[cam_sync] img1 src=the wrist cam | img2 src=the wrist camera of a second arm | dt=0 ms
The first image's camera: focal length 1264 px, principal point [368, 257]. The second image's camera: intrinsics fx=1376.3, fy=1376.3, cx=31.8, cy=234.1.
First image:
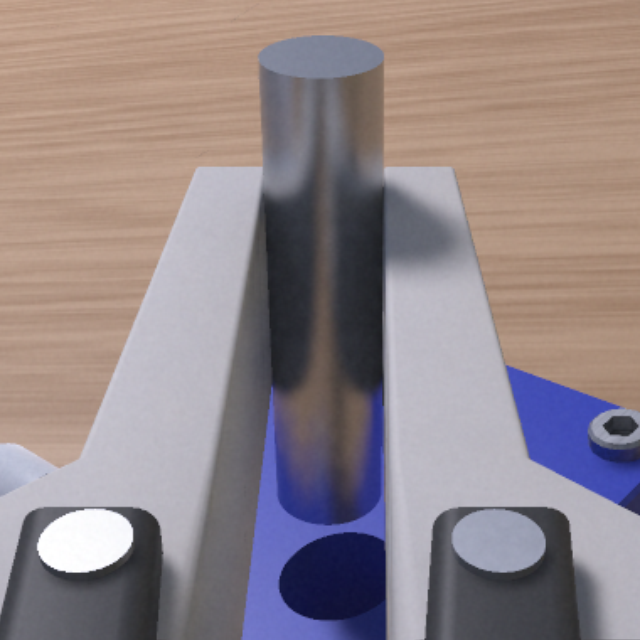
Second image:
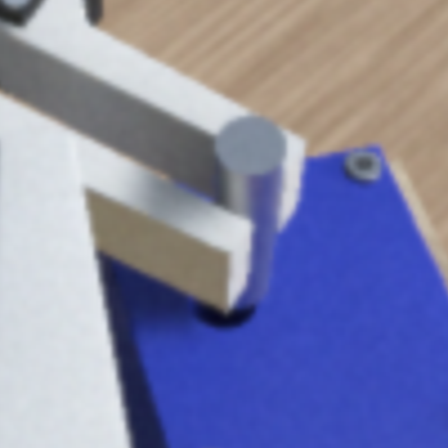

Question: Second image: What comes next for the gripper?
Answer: Swing the gripped rod's tail end 3 deg to the right and 9 deg away from the viewer, pivoting on its leading end. Move the gripped rod 2 mm to the left and 1 mm away from the viewer. Then guide it straight in.
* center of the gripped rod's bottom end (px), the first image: [329, 490]
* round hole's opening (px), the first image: [339, 574]
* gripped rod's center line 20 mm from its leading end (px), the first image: [325, 307]
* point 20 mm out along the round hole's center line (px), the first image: [301, 405]
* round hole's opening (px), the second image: [222, 300]
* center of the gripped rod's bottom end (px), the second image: [239, 281]
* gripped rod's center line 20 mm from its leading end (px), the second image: [244, 223]
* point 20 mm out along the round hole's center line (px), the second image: [235, 231]
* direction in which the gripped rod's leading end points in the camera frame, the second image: [0.09, 0.47, 0.88]
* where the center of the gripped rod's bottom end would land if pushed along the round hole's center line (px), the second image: [233, 308]
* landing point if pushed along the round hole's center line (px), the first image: [344, 556]
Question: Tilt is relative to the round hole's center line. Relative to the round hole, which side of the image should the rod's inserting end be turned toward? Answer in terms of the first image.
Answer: Right
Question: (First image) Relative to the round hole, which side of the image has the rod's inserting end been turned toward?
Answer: Left
